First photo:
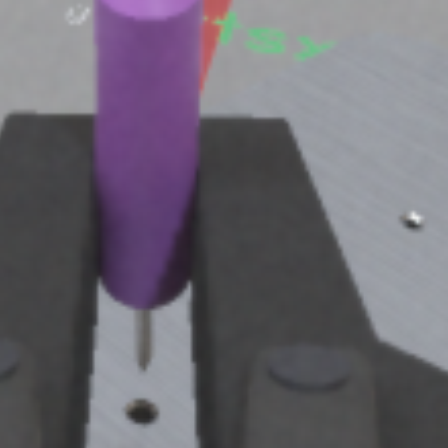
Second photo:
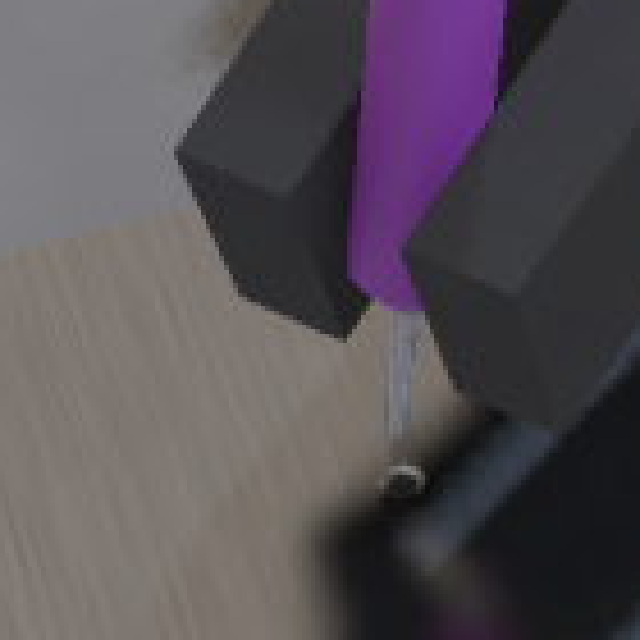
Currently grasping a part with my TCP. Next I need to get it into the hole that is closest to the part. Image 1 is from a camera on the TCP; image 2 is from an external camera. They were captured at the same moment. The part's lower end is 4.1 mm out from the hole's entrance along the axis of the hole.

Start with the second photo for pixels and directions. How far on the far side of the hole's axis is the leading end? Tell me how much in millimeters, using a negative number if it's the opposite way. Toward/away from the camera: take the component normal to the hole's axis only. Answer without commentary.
-0.5
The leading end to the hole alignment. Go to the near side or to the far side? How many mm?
Far side, 0.5 mm
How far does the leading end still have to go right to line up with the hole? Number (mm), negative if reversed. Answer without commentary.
0.0
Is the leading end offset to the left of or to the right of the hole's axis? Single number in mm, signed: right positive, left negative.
0.0
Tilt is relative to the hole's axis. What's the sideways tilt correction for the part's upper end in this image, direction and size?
Left, 15°
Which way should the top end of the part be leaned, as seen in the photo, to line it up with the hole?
Left
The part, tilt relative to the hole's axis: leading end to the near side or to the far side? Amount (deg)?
Near side, 8°
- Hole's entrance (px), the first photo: (141, 411)
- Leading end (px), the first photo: (143, 371)
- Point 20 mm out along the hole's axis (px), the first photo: (167, 227)
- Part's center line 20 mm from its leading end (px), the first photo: (145, 229)
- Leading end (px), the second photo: (392, 447)
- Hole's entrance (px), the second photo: (400, 481)
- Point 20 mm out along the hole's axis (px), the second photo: (352, 281)
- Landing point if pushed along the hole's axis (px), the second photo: (402, 486)
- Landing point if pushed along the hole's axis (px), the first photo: (137, 408)
